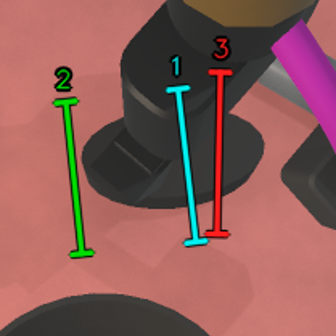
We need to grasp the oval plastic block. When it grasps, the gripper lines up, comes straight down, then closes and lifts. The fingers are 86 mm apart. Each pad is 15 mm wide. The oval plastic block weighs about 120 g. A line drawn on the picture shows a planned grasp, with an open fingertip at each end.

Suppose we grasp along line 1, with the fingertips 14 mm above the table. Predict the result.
It's held firmly, and lifts cleanly.
